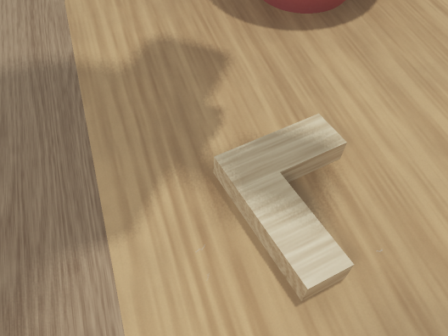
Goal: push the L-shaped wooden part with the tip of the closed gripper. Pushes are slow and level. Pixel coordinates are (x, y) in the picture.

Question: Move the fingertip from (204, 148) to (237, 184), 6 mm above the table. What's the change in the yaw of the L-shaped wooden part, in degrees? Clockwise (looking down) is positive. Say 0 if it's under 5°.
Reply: -21
